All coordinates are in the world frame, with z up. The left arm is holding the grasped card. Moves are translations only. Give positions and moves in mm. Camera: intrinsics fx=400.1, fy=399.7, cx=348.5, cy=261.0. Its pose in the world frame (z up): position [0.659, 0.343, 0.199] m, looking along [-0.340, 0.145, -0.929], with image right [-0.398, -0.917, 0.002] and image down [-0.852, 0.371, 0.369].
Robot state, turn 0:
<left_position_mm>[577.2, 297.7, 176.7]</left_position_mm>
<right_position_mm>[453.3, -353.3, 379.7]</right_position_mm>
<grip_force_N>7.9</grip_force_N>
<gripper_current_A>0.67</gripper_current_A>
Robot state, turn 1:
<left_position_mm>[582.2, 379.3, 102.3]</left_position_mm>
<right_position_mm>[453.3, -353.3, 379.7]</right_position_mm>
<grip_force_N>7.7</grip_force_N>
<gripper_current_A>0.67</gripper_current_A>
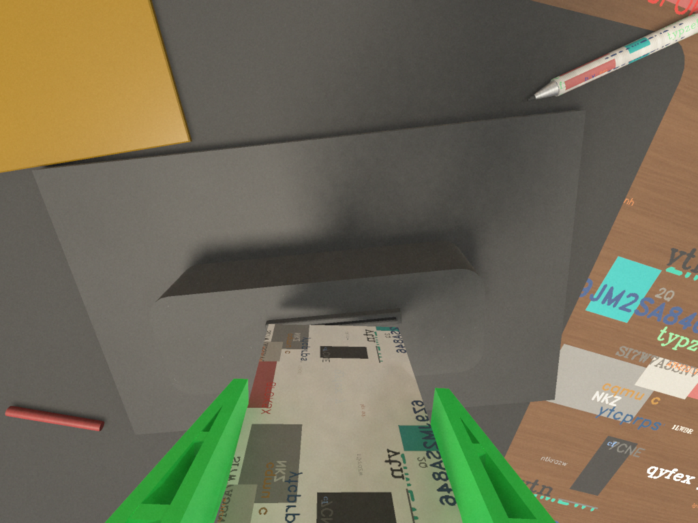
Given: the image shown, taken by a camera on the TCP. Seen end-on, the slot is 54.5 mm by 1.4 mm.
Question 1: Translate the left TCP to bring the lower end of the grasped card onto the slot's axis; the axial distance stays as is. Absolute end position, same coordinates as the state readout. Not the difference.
[580.5, 380.6, 102.3]

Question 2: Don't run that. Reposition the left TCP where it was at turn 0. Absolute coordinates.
[577.2, 297.7, 176.7]

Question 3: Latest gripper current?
0.67 A

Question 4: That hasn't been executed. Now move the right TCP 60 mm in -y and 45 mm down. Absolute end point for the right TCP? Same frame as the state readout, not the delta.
[453.3, -413.3, 334.7]
